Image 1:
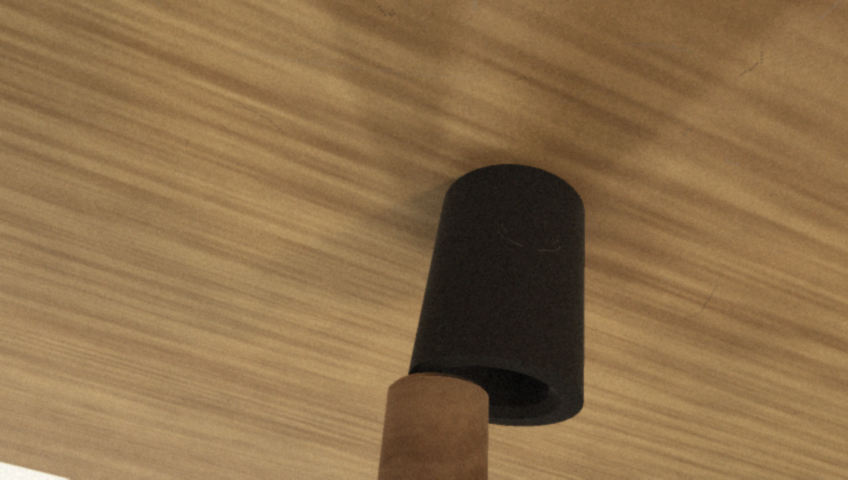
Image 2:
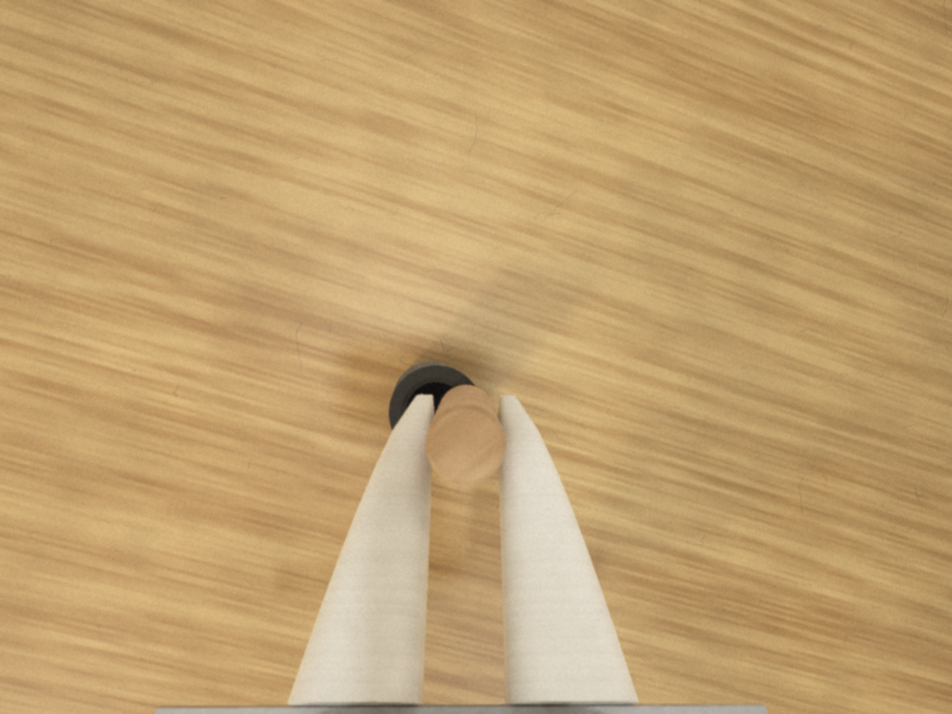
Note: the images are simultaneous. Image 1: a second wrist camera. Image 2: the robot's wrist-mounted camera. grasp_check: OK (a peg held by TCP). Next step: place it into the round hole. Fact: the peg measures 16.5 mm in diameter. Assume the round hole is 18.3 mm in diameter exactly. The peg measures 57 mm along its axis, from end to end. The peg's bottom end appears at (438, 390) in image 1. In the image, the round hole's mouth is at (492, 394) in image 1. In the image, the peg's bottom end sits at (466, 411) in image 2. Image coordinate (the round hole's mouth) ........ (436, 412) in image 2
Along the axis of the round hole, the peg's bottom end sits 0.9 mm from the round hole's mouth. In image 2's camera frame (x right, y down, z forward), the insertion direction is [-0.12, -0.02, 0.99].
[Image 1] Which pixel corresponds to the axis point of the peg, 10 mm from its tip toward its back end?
(434, 452)
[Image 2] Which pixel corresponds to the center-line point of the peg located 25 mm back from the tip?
(465, 423)
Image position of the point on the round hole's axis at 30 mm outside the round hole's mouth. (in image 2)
(442, 427)
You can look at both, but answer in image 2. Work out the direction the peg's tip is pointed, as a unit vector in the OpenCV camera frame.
[-0.02, -0.02, 1.00]
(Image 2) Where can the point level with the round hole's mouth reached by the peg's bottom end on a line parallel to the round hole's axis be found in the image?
(465, 411)
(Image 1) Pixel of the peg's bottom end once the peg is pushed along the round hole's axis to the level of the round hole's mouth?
(439, 384)
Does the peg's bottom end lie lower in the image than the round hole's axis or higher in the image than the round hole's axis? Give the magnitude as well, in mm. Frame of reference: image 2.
0 mm
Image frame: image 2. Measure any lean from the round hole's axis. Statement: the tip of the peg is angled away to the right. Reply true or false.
true
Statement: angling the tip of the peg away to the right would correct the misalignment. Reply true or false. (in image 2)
false
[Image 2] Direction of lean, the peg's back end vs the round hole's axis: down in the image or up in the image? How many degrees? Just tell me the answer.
0°
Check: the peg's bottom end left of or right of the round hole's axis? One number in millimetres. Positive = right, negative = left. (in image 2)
9
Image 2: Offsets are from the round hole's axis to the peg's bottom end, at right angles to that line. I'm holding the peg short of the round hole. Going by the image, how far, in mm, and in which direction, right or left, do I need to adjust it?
9 mm, left
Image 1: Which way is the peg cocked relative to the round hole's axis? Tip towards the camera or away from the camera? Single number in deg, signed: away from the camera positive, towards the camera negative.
0
